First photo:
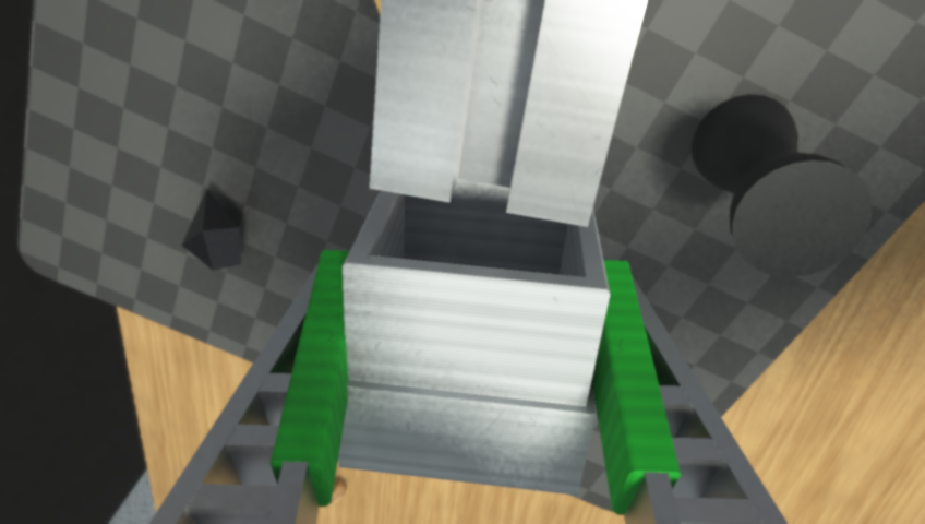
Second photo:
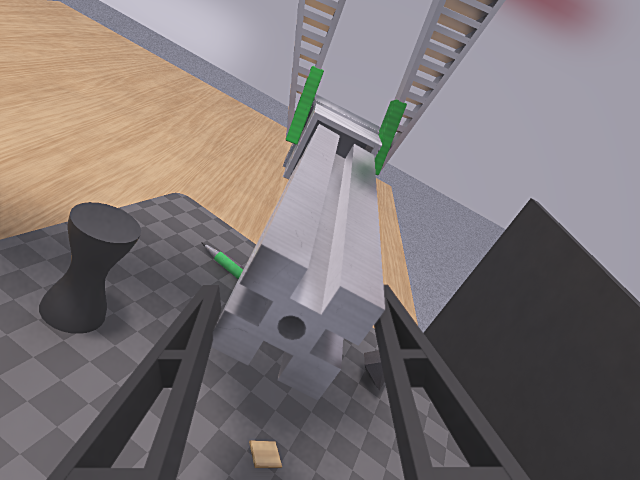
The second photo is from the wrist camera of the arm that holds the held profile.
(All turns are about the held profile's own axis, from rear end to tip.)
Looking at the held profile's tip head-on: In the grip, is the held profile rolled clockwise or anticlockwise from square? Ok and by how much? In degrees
28° anticlockwise

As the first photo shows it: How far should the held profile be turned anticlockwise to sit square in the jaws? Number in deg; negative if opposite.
28

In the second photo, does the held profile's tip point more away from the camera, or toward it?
away
